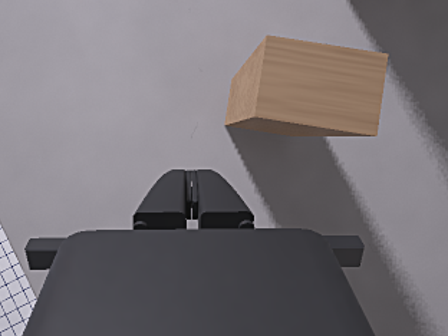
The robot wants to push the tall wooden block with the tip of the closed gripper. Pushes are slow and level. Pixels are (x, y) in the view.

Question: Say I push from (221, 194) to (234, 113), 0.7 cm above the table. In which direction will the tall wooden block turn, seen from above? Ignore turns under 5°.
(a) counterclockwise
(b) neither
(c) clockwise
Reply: c
